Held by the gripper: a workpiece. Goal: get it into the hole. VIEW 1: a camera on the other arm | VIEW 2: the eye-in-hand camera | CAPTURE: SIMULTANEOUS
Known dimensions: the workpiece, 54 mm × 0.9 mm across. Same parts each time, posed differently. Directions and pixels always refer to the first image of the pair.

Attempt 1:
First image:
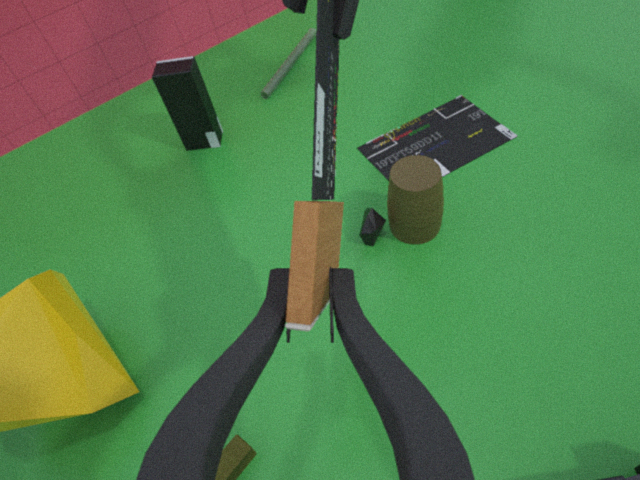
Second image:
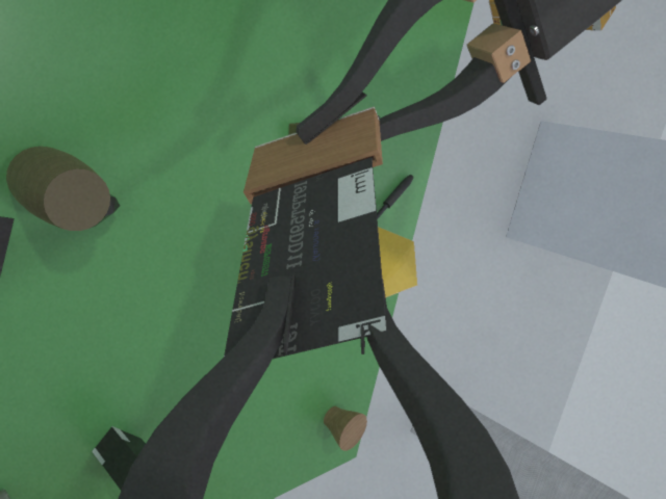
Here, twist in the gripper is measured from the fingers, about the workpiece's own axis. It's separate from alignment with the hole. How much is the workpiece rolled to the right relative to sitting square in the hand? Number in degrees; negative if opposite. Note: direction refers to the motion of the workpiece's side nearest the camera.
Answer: 22
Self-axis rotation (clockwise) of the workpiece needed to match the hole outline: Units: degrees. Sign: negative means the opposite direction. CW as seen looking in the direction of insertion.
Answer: 1
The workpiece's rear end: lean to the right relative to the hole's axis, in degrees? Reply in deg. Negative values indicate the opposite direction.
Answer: -3
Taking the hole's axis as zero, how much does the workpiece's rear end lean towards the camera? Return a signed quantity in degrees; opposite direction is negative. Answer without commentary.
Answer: 0
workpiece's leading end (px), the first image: [324, 199]

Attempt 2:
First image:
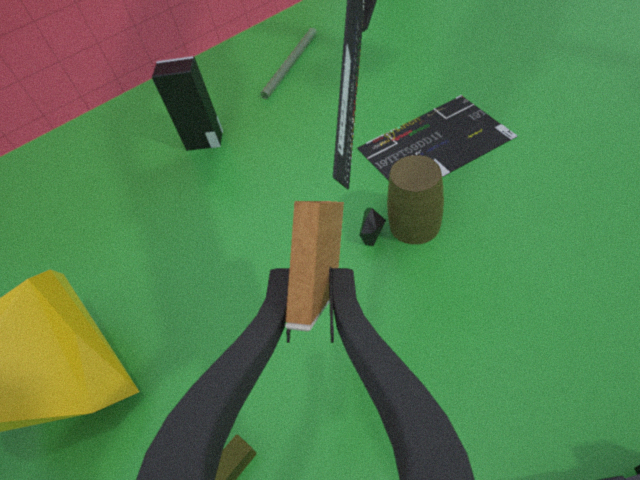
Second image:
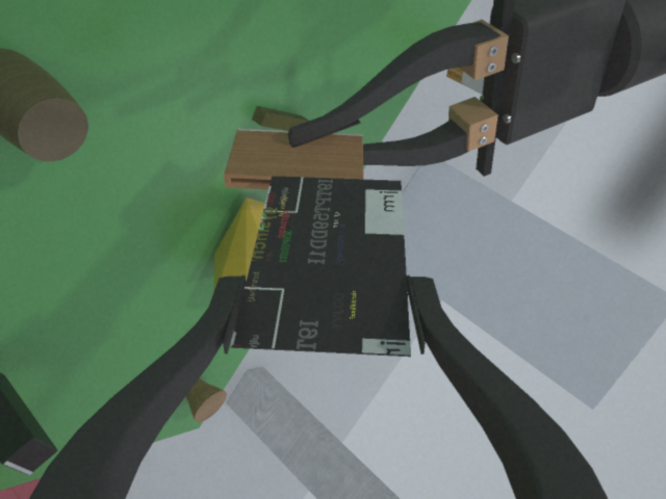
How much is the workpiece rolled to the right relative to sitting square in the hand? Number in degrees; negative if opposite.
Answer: 0
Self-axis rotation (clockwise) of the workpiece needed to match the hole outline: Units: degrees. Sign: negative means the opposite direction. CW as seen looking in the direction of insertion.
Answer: 2
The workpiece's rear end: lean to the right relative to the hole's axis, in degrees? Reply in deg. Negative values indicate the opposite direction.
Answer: 0
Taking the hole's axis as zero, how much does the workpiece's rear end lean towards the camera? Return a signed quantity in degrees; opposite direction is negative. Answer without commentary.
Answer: -2
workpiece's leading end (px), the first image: [342, 185]

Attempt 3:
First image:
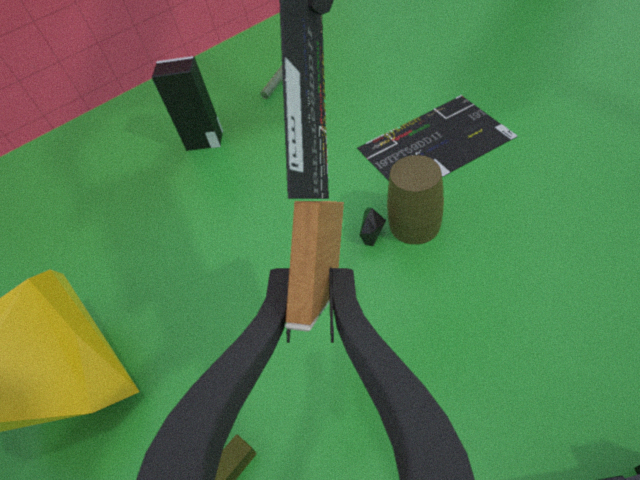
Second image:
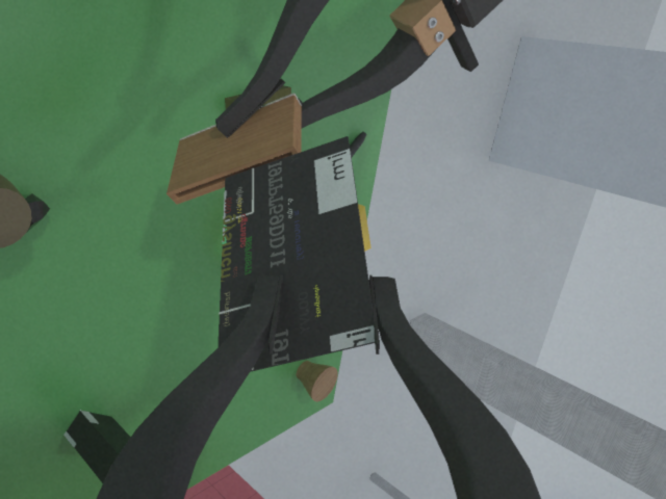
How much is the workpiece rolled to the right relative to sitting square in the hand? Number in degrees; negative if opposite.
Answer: 21
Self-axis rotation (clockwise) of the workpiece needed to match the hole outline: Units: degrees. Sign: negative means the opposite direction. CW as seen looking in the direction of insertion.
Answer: -2
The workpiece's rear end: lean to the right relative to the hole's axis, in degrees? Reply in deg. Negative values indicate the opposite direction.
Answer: -6
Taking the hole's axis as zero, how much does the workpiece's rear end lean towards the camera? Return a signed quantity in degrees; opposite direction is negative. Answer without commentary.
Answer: -1
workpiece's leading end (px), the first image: [312, 199]

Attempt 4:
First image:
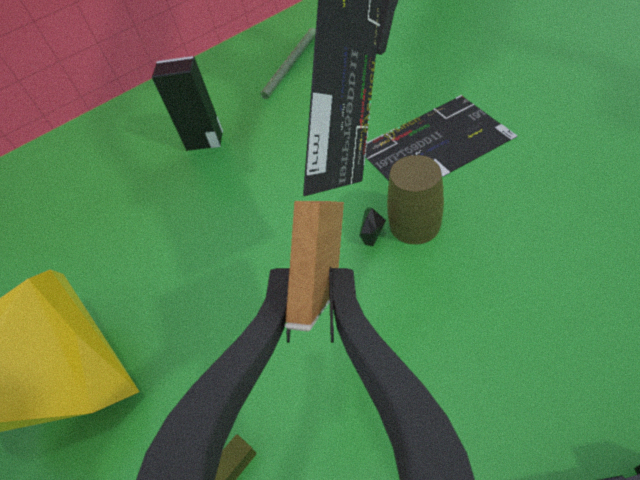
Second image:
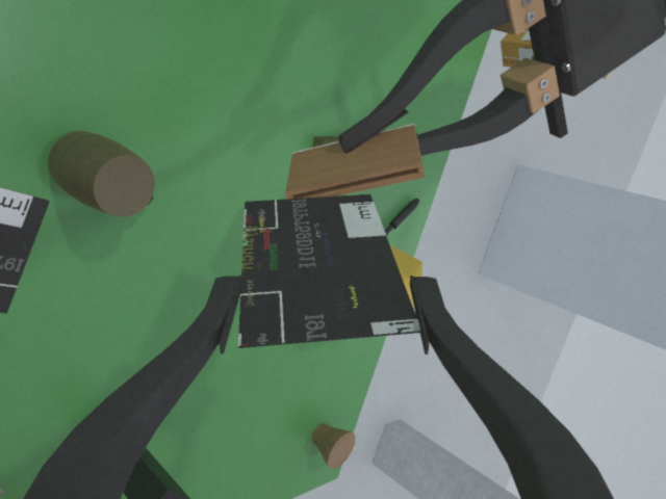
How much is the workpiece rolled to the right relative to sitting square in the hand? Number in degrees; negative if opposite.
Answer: 0
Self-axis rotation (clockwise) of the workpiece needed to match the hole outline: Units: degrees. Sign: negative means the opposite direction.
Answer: -16
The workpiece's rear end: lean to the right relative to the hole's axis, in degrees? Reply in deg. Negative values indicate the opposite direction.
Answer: 1
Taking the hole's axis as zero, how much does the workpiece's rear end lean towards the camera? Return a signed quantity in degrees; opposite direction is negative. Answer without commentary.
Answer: 10
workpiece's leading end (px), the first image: [336, 188]
